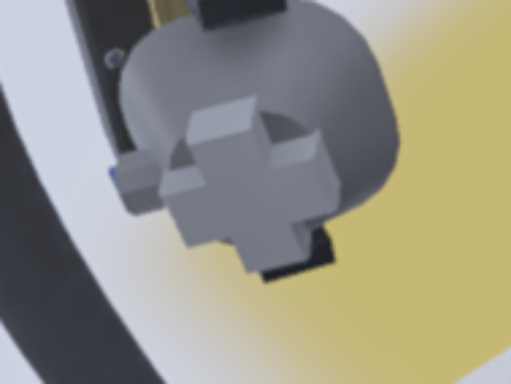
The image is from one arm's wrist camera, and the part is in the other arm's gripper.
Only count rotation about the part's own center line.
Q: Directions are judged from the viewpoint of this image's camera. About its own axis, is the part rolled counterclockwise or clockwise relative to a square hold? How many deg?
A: Counterclockwise, 10°
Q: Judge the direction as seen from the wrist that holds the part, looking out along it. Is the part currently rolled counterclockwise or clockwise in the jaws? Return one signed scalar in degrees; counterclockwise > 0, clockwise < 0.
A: -10
